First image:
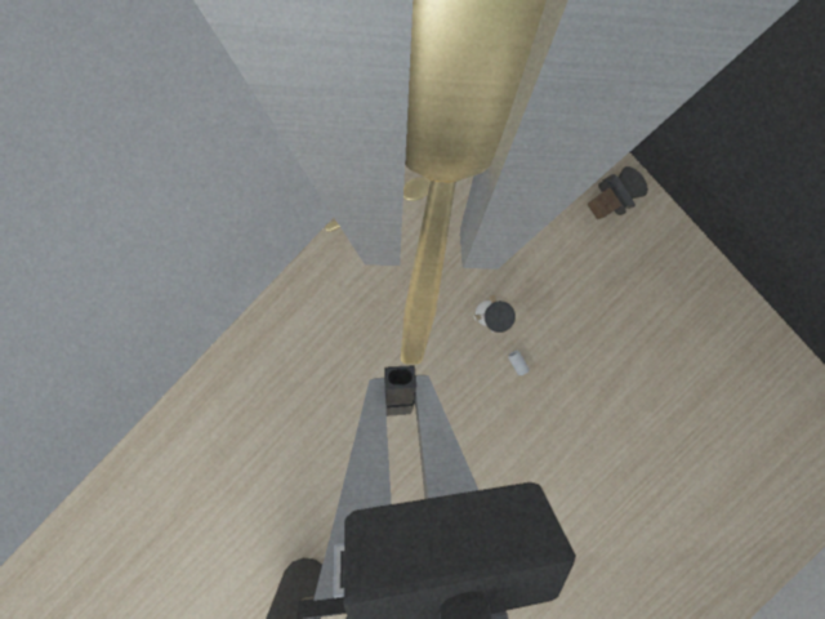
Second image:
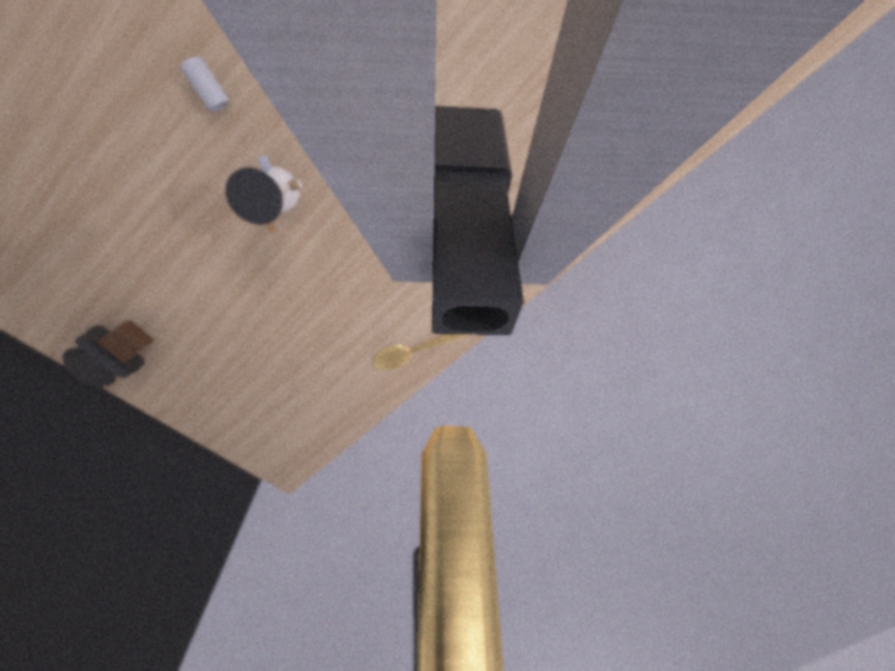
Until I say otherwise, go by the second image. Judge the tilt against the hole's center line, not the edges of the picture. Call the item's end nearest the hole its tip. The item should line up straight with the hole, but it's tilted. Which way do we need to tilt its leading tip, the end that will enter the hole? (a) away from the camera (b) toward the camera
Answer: b

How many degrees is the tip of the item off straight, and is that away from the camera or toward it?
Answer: 2°, away from the camera

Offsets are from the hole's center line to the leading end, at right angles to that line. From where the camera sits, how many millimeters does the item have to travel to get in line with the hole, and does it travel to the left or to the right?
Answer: 4.6 mm, to the right

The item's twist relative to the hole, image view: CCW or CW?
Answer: CW
